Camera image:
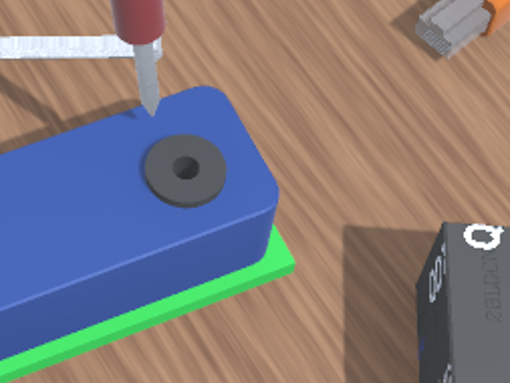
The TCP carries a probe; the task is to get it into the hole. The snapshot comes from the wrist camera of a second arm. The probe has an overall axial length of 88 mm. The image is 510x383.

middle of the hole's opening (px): (185, 167)
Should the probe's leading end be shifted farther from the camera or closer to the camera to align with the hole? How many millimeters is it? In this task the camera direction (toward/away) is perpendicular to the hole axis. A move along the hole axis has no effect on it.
closer, 10.4 mm
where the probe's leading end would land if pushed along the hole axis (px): (151, 125)
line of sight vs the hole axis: 33°
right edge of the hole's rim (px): (199, 169)
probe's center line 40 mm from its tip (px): (137, 4)
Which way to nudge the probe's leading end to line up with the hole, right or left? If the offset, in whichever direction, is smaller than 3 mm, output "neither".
right
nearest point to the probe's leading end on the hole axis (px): (187, 158)
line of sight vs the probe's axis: 34°
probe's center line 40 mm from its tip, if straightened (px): (161, 1)
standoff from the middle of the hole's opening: 3.8 mm
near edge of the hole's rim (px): (184, 179)
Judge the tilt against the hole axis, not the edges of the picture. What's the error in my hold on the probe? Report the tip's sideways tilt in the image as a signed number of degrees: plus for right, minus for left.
7°
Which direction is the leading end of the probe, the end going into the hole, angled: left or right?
right
